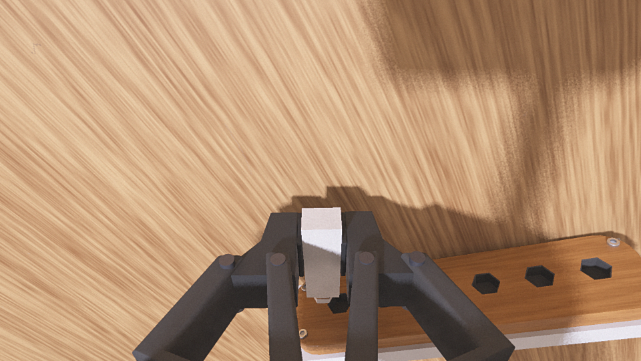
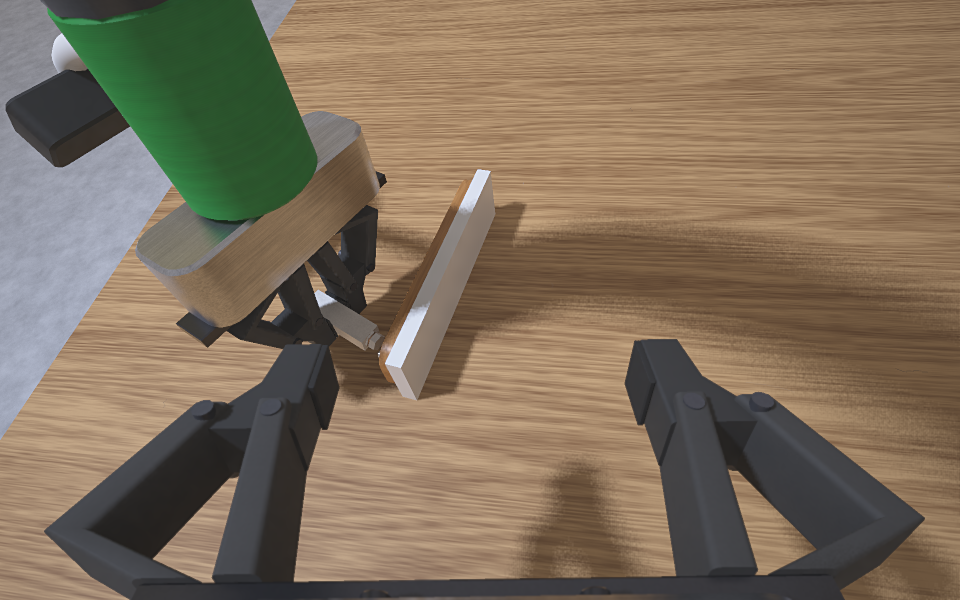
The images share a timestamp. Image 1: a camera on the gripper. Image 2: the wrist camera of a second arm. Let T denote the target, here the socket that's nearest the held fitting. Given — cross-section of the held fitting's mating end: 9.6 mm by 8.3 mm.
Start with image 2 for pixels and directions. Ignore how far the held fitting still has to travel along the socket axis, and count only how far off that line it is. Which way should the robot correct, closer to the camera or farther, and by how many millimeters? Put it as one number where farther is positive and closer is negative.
+3.2 mm
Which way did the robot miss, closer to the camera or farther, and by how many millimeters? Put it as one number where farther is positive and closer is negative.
-3.2 mm
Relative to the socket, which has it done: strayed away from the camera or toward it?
toward
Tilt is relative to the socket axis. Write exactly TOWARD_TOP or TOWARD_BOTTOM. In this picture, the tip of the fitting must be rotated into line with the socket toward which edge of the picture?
TOWARD_TOP
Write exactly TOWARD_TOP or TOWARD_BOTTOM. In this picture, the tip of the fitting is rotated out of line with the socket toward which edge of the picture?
TOWARD_BOTTOM
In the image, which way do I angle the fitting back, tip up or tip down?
Tip up
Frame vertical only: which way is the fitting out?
Toward the bottom
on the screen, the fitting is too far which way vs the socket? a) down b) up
a
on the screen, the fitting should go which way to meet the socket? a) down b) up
b
